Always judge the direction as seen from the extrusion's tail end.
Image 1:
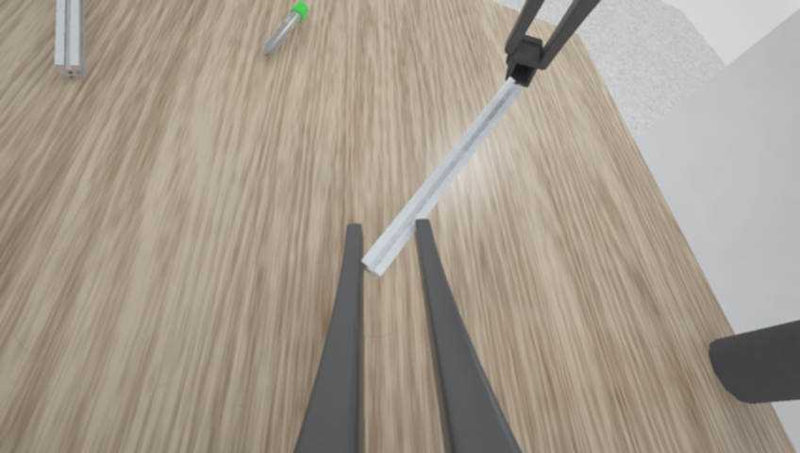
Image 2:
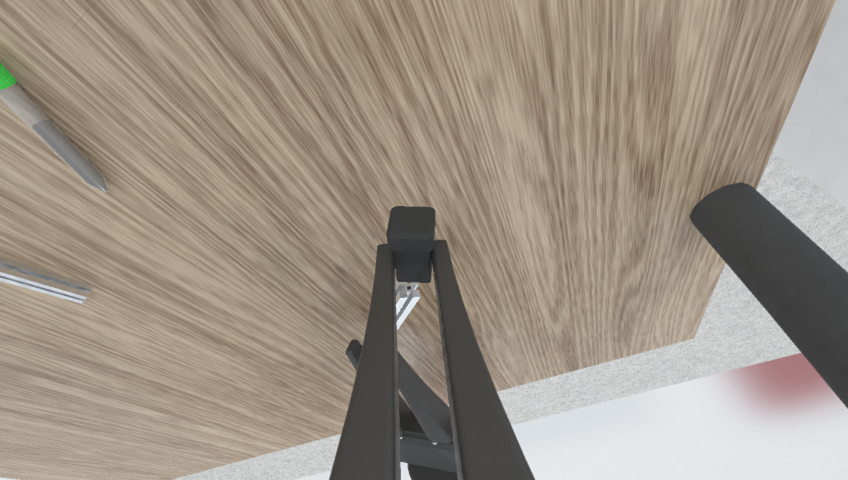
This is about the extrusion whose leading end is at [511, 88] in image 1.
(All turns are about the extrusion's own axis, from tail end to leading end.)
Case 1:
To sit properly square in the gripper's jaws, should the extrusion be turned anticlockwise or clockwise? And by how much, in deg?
Anticlockwise, 20°
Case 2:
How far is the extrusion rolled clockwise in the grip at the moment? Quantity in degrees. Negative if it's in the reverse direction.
20
